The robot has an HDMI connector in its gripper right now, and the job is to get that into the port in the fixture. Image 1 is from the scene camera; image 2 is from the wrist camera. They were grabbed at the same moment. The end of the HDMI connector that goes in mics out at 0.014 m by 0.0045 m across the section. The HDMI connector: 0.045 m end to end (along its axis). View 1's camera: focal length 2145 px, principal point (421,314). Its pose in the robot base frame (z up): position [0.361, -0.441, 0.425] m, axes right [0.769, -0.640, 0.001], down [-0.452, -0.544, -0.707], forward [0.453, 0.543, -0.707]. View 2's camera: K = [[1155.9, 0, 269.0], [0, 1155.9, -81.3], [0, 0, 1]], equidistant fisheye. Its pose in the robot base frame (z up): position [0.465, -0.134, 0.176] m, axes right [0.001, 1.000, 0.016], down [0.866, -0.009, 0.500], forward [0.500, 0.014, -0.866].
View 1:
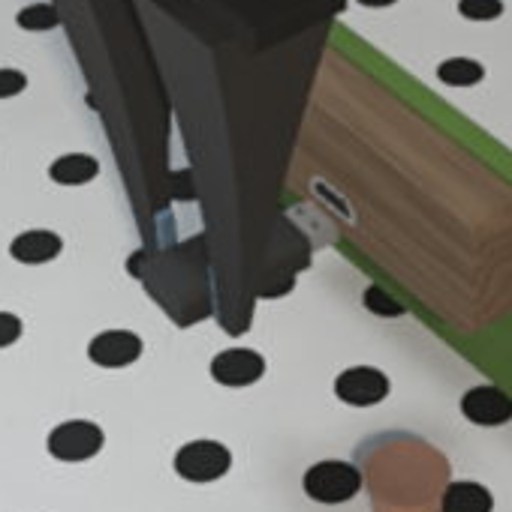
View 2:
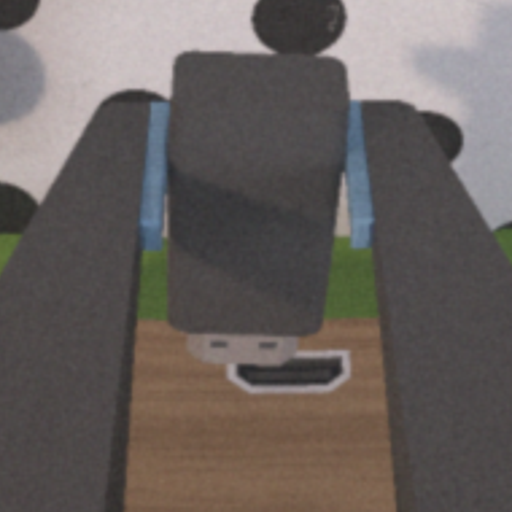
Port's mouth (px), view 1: (332,198)
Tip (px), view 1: (322,217)
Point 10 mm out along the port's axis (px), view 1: (299,216)
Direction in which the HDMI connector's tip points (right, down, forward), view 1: [0.81, -0.42, 0.42]
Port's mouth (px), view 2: (289,371)
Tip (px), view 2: (241,351)
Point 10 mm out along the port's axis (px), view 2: (290,325)
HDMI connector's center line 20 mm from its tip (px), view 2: (249,246)
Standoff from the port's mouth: 8 mm
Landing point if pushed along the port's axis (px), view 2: (242,387)
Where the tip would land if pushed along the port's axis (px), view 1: (348,203)
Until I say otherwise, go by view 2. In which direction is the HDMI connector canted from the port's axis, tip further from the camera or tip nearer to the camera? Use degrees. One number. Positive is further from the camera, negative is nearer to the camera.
0
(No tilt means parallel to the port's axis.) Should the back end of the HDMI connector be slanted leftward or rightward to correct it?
It should be slanted leftward.
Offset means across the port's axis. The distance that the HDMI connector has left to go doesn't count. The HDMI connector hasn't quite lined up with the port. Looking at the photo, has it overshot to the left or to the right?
It has overshot to the left.
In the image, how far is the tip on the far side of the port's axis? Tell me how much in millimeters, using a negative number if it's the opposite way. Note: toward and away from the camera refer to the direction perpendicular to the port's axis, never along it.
-3
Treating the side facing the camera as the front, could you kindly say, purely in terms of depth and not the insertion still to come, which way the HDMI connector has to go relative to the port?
Toward the back
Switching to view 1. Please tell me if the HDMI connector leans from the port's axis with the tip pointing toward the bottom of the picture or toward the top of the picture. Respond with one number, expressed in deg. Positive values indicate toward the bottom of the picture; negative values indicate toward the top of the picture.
2
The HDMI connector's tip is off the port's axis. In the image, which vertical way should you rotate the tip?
Up
